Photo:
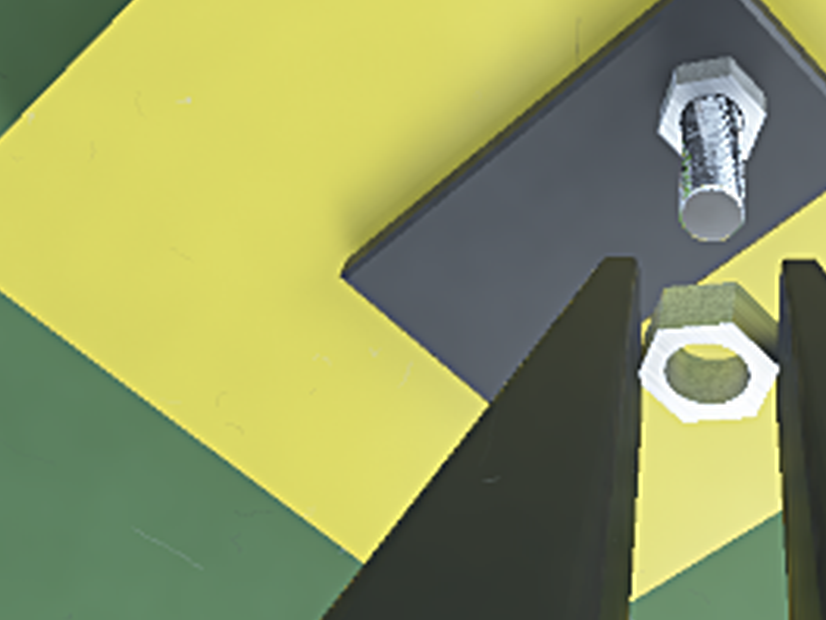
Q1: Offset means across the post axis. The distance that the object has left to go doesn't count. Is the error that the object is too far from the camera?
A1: Yes

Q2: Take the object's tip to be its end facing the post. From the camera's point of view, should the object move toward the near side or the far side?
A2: Toward the near side.

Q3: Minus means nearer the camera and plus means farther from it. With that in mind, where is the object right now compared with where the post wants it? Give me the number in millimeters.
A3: +1 mm

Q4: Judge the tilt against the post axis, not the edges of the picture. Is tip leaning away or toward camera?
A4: toward
